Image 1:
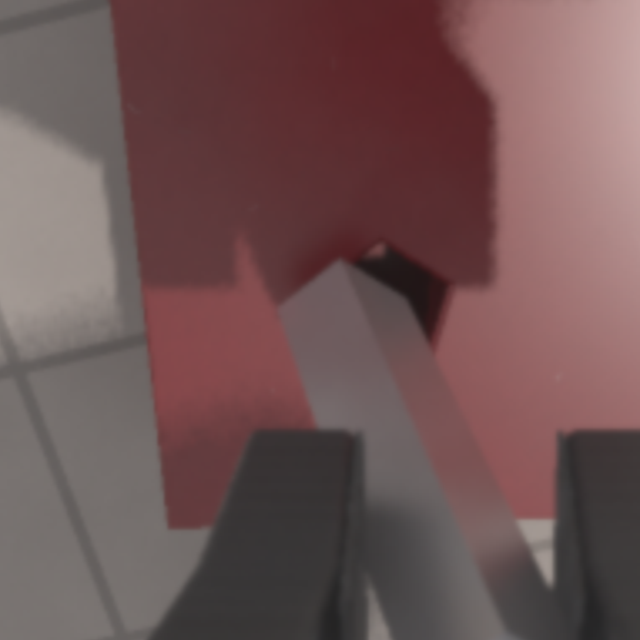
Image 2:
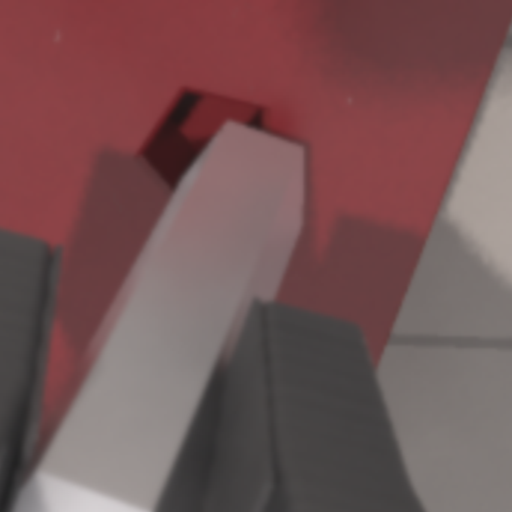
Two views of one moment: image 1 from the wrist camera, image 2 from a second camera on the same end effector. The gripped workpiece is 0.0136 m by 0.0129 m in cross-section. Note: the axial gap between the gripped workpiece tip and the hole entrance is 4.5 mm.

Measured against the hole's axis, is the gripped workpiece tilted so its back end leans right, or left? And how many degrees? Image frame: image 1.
12 degrees right

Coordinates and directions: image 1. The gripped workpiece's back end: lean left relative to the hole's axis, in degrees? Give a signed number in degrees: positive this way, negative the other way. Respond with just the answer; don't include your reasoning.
-12

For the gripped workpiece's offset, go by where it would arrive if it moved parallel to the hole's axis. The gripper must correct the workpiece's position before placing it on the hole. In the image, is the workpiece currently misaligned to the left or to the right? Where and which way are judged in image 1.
To the left

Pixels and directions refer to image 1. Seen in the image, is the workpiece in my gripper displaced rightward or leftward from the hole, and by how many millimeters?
Leftward, 4.4 mm

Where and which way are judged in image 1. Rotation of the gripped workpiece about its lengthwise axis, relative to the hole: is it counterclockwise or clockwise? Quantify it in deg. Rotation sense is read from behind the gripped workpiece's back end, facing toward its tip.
2 degrees clockwise

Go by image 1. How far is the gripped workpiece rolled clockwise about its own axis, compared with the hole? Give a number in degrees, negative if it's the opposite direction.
2
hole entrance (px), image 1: [385, 309]
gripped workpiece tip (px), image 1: [342, 323]
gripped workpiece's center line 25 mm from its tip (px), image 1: [383, 424]
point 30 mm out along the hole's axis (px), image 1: [376, 431]
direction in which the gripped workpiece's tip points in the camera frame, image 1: [-0.20, -0.46, 0.86]
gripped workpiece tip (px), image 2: [248, 183]
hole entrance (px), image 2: [208, 153]
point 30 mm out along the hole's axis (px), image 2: [211, 283]
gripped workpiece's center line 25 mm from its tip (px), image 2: [204, 277]
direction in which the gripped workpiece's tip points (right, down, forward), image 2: [0.25, -0.51, 0.82]
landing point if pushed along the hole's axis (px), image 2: [247, 166]
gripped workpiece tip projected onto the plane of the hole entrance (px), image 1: [343, 307]

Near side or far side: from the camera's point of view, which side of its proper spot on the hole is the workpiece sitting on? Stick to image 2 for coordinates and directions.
Far side

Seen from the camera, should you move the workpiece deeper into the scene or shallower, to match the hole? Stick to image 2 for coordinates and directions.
Shallower
